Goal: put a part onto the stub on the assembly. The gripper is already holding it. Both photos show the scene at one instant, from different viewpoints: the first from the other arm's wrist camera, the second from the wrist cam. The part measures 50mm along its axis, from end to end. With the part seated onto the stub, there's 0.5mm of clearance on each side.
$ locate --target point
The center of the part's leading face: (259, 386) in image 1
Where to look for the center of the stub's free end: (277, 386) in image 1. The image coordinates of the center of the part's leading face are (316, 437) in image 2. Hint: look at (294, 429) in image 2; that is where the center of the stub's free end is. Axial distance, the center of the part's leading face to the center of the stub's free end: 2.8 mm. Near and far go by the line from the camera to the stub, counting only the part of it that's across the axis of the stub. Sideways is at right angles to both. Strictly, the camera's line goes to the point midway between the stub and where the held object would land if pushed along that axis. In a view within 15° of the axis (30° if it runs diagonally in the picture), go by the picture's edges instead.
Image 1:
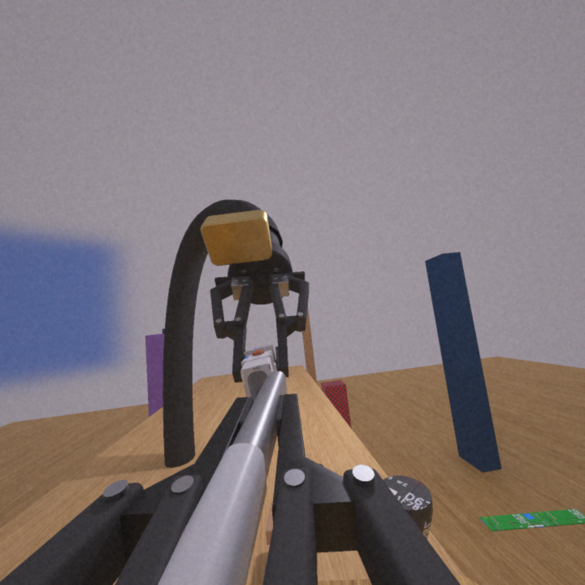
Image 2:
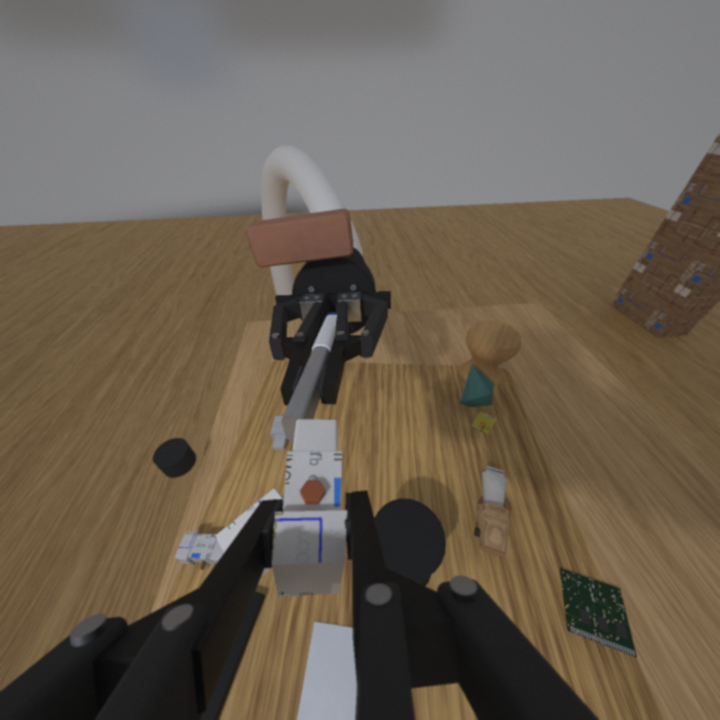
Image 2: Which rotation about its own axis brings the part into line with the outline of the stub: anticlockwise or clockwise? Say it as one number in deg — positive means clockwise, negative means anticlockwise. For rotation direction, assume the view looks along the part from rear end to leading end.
-8.5
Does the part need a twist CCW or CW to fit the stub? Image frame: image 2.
It needs an 8.5° twist CCW.
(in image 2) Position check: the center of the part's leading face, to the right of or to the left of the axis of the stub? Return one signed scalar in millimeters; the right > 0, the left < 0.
9.7
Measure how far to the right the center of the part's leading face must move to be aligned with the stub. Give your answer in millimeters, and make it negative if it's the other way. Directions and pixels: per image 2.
-9.7
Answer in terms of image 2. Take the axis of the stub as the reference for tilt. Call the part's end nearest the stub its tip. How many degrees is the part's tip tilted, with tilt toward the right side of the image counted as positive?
-10.2°
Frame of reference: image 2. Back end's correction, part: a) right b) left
b
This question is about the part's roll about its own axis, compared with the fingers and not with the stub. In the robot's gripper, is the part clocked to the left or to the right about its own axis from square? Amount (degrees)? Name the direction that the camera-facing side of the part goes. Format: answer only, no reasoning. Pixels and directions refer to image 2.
Right, 8.5°
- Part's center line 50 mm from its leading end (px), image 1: (263, 362)
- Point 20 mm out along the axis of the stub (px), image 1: (282, 372)
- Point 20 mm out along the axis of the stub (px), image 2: (279, 470)
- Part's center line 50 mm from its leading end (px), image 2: (308, 580)
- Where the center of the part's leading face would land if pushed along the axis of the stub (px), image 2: (318, 432)
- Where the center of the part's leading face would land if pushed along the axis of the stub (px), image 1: (258, 388)
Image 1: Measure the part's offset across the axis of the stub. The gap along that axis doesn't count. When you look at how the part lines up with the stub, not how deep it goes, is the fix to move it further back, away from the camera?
No
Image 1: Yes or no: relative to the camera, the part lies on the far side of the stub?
Yes
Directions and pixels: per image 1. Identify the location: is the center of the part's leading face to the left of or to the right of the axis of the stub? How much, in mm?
Left, 8.3 mm
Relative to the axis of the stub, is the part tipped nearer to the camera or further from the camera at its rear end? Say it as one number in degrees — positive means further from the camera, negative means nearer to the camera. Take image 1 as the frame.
7.2
